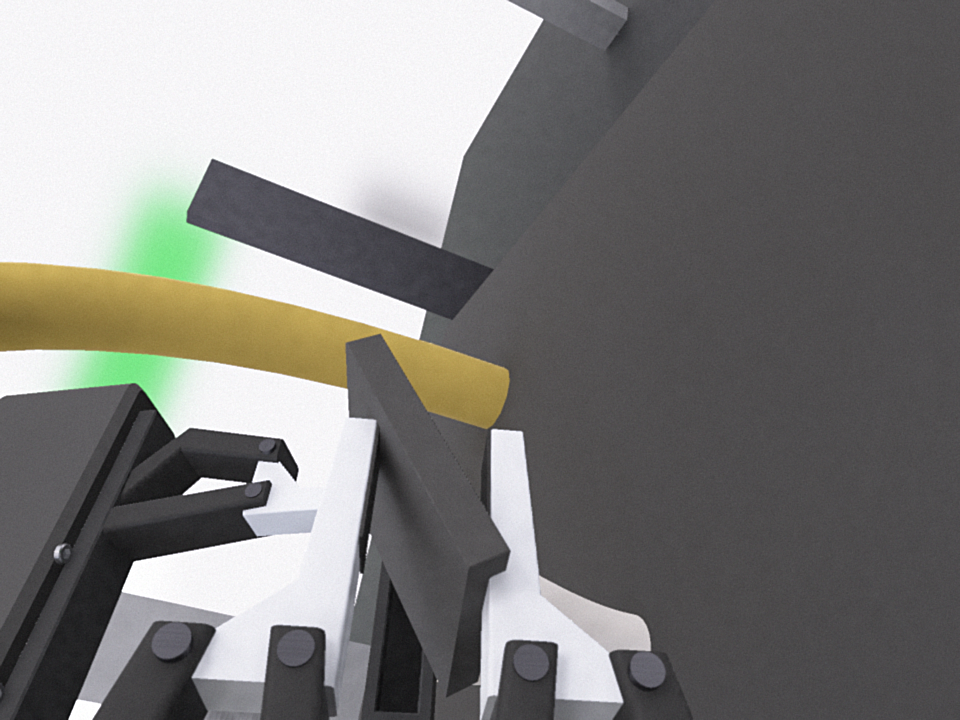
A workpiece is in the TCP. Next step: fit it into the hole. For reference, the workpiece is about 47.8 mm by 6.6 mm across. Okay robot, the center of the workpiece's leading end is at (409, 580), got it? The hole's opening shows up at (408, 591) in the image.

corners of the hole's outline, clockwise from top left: (401, 494), (434, 496), (417, 712), (375, 710)
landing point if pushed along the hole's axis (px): (407, 603)
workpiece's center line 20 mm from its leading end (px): (412, 525)
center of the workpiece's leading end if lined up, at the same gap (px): (410, 567)
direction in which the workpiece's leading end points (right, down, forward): [-0.10, 0.71, 0.69]
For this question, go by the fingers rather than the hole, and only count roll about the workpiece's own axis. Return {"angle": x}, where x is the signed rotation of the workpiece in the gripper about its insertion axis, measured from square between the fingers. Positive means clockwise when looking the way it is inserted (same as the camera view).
{"angle": -29}
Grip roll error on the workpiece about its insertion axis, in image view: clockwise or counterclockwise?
counterclockwise
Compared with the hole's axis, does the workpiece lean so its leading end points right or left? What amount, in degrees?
0°
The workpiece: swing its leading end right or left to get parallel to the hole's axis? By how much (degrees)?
0°
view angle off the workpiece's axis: 28°
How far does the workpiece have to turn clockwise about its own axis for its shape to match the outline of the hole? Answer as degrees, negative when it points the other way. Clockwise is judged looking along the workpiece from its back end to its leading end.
29
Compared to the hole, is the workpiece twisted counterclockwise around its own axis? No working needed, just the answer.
yes
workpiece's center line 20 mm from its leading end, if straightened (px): (412, 525)
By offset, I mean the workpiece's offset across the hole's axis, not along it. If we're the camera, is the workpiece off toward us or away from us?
toward us
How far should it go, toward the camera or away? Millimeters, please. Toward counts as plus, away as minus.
-2.8 mm
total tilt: 0°
